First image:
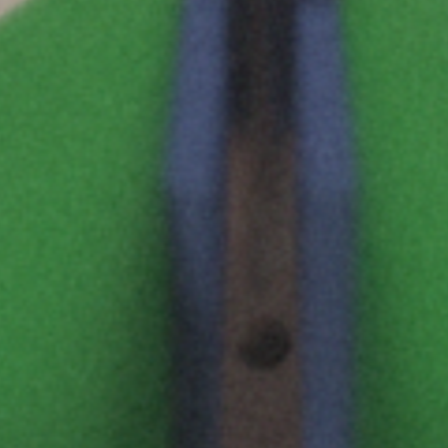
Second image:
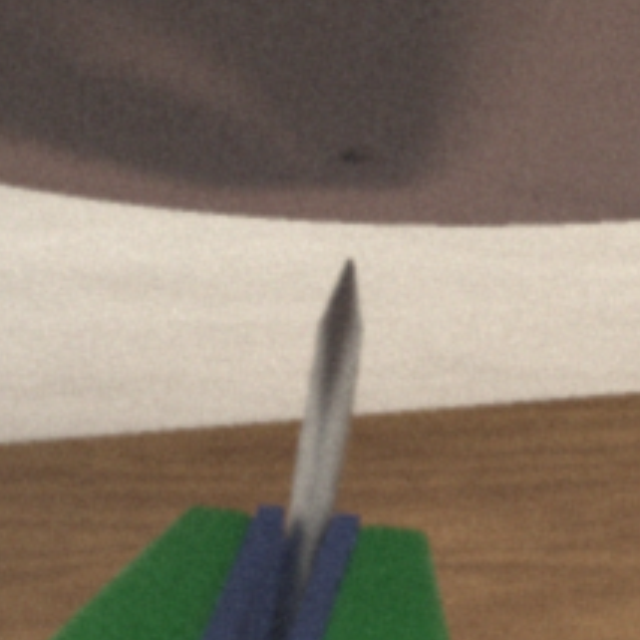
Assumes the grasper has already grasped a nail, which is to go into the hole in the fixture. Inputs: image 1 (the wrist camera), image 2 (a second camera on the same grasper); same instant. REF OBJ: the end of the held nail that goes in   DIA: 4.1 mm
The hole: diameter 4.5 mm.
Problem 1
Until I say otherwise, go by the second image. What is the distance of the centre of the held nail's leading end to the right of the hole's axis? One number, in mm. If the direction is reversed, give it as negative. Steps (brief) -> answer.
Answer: Leading end at [350, 258], hole at [362, 157]
Gap along the axis ≈ 9.1 mm
Pushed straight in, it lands at [353, 157]
Its miss has a component of 8.4 px left
Scale that way ≈ 11.36 px/mm
Offset = 8.4 / 11.36 = 0.7 mm
Final answer: -0.7
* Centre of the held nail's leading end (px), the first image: [261, 292]
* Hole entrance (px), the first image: [264, 343]
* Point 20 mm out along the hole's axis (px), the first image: [233, 225]
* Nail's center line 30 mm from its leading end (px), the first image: [261, 79]
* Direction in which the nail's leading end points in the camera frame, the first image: [0.00, 0.56, 0.83]
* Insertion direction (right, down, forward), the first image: [0.11, 0.56, 0.82]
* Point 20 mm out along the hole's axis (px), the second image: [355, 383]
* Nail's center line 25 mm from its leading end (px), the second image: [309, 551]
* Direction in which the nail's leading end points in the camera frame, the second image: [0.10, -0.97, 0.23]
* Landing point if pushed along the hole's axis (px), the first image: [274, 343]
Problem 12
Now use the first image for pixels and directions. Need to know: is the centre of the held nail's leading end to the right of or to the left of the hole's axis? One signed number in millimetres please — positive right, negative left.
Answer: 0.7
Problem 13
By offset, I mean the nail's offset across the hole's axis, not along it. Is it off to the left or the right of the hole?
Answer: right
